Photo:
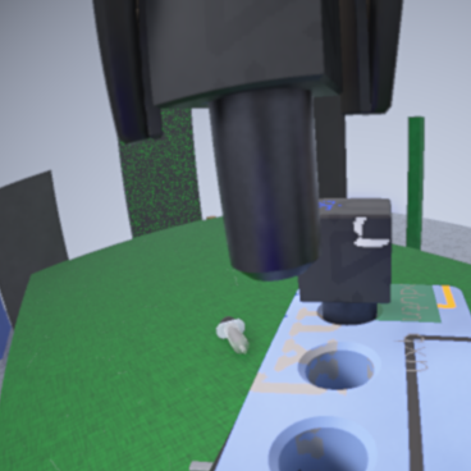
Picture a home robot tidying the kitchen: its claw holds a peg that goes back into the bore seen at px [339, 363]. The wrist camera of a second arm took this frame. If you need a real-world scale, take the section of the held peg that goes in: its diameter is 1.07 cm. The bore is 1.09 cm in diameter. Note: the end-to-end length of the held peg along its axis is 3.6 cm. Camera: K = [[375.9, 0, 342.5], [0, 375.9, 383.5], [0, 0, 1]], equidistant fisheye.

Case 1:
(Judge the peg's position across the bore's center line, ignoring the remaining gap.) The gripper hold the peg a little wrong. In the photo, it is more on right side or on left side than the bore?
Left side

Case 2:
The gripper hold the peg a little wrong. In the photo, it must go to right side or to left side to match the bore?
Right side

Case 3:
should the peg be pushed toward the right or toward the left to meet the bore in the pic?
toward the right

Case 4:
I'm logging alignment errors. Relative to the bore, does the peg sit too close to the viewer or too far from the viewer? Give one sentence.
It sits too close to the viewer.
